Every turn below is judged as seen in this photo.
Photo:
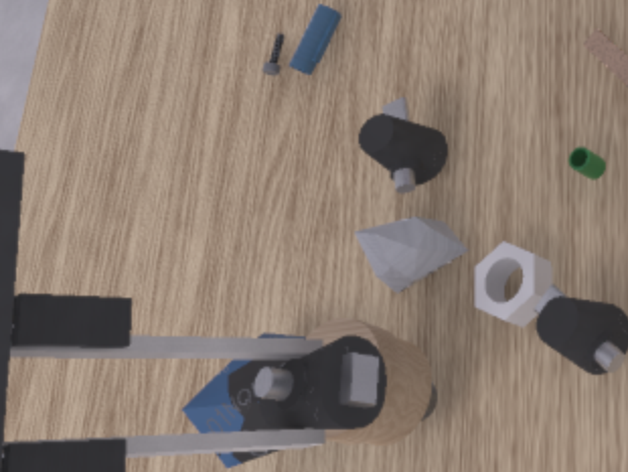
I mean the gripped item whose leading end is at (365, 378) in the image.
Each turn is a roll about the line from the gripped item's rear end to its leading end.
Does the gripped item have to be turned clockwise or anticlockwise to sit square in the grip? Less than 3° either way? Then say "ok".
anticlockwise
